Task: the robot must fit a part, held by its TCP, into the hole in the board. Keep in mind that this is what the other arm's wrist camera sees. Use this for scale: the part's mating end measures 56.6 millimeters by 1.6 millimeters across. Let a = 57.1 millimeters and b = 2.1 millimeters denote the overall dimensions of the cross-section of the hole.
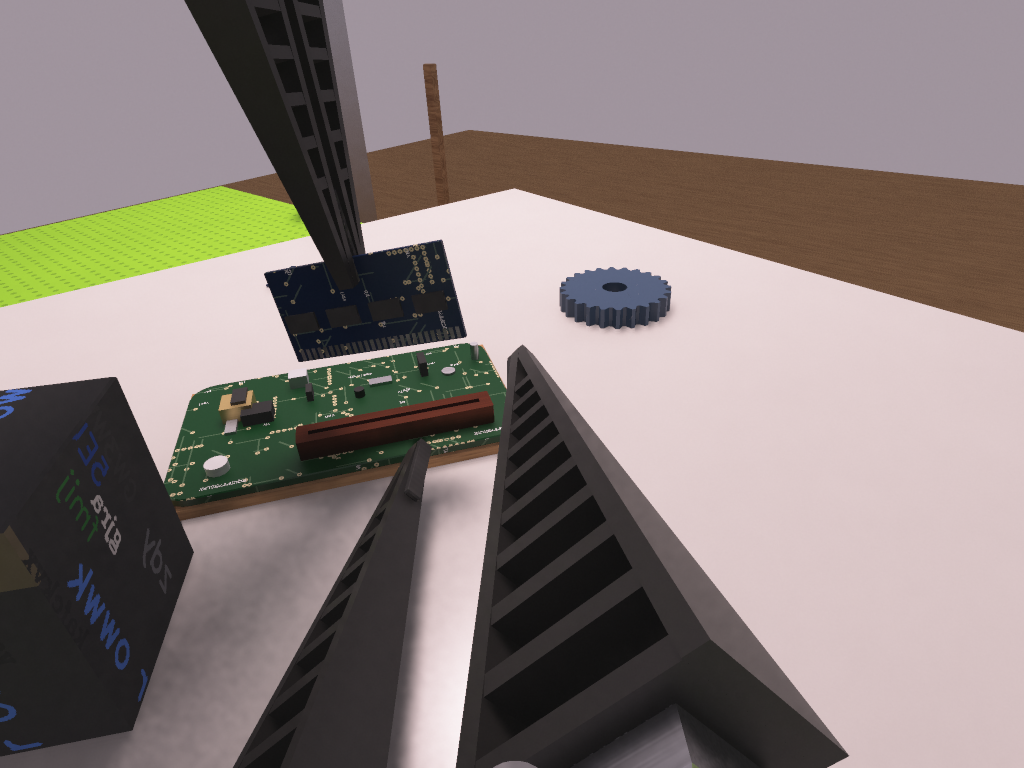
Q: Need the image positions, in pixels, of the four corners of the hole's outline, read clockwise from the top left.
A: (309, 430), (477, 398), (479, 401), (309, 434)
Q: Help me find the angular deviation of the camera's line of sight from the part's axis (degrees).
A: 71.1°
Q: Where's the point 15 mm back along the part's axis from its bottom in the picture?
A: (366, 304)
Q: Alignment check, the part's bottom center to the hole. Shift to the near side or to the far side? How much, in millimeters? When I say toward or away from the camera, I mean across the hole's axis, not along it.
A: Near side, 0.8 mm
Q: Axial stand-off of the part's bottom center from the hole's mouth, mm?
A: 24.9 mm
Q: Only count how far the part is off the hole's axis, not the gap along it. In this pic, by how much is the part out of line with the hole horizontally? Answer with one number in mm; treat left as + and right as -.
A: +1.2 mm
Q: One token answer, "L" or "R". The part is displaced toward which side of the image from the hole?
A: L
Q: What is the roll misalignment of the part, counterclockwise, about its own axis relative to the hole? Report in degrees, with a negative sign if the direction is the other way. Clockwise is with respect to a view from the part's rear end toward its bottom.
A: -23.0
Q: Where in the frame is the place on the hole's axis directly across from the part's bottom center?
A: (384, 350)
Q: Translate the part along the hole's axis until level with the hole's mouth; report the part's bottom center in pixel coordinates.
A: (392, 415)
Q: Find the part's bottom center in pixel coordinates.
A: (380, 349)
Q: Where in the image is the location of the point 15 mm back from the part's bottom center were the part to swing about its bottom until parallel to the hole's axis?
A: (372, 305)
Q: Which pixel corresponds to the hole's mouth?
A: (396, 415)
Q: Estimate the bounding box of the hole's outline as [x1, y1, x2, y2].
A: [309, 398, 479, 434]
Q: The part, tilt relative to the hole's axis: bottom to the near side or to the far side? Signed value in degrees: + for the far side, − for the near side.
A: -7.6
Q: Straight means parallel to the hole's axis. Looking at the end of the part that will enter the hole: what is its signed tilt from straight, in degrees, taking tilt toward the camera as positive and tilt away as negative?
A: 7.6°
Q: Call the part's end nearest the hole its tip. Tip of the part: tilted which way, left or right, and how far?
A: 7.6° to the right
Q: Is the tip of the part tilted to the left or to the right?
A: The tip is tilted to the right.
